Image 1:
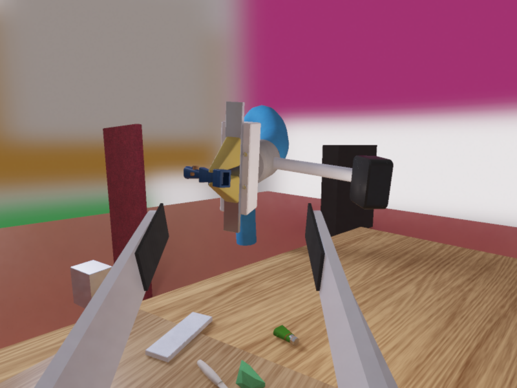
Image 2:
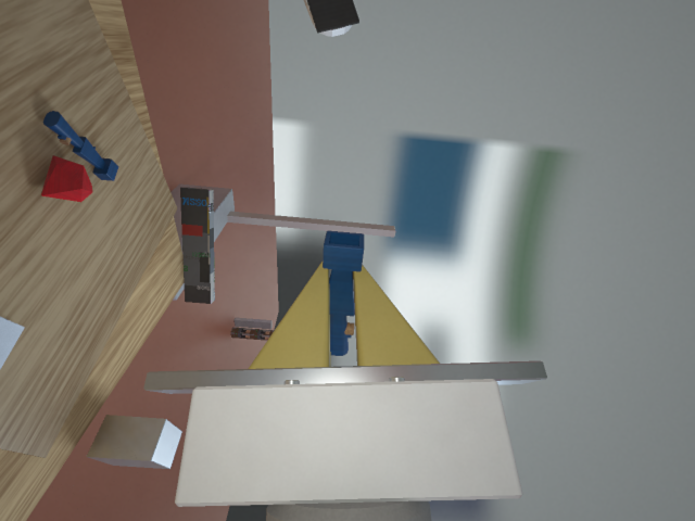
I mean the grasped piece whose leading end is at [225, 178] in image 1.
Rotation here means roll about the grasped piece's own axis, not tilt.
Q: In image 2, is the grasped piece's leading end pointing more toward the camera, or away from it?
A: Toward

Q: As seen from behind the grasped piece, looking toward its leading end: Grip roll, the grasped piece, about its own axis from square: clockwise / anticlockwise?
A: Anticlockwise

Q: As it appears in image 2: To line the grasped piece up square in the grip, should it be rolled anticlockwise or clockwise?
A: Anticlockwise
